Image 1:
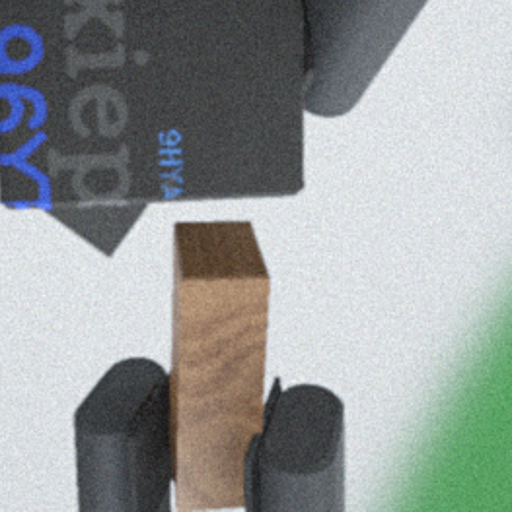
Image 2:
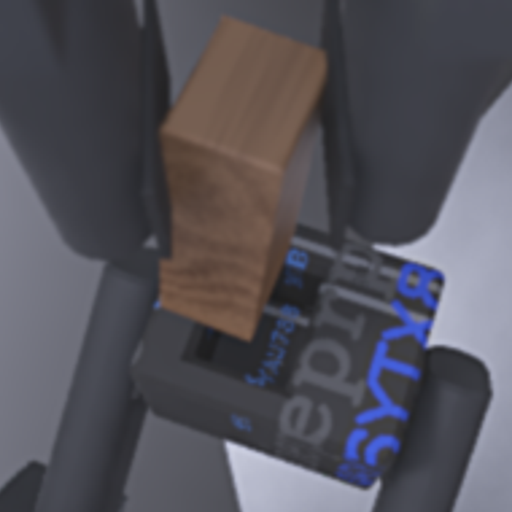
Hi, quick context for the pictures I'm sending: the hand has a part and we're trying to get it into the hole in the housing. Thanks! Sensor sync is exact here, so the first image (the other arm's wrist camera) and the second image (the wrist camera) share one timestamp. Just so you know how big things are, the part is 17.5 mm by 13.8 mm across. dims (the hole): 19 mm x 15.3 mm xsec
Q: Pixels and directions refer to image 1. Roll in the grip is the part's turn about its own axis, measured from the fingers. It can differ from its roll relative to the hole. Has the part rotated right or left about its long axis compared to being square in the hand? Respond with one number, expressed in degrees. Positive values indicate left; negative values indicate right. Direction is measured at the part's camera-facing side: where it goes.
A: -23.4
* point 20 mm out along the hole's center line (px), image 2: (258, 273)
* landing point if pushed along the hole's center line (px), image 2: (230, 299)
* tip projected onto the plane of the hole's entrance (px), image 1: (216, 169)
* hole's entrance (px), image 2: (259, 313)
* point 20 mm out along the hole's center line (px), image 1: (188, 291)
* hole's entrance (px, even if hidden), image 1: (185, 172)
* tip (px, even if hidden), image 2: (227, 273)
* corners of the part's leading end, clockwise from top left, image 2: (208, 213), (288, 243), (248, 338), (163, 306)

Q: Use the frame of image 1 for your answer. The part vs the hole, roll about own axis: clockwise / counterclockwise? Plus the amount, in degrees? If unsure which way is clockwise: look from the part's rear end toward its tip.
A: 1.6° clockwise
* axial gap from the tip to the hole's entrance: 13 mm
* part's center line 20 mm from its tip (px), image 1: (215, 349)
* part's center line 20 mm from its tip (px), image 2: (236, 205)
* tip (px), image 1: (218, 246)

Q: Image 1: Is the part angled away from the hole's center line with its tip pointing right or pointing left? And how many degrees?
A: 2.9° right

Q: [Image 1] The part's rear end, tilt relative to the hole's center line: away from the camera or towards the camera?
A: away

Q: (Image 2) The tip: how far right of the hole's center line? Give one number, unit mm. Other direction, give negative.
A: -4

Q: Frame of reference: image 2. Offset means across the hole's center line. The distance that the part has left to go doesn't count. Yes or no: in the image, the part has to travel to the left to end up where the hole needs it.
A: No
